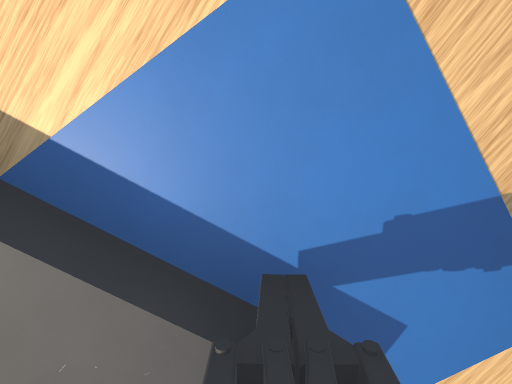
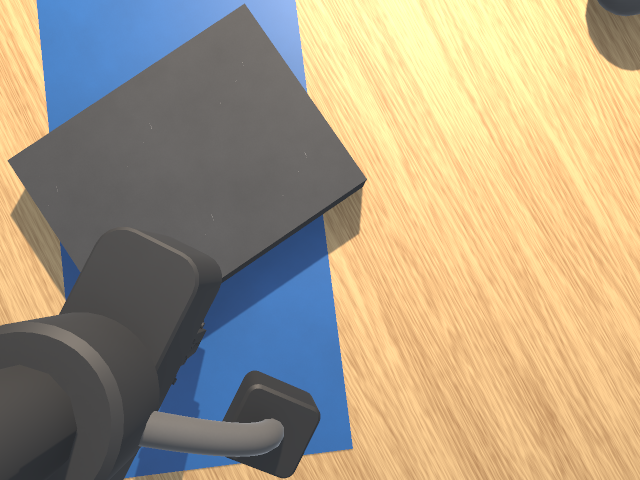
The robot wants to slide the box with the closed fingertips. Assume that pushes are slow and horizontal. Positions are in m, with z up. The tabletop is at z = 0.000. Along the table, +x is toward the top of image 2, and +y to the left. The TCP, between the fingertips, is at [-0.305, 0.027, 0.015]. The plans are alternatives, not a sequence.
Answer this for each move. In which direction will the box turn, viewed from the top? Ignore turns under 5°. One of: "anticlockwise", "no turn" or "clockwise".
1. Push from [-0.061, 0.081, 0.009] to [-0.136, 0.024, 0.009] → clockwise
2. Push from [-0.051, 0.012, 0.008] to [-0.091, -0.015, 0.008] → clockwise
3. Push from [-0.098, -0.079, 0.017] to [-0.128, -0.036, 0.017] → no turn
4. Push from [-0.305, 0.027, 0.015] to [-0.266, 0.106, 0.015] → clockwise
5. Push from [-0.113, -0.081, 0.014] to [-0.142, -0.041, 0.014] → no turn
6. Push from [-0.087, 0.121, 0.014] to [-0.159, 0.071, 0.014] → anticlockwise
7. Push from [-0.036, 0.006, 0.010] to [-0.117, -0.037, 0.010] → clockwise
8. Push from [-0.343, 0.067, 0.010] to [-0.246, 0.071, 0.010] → clockwise
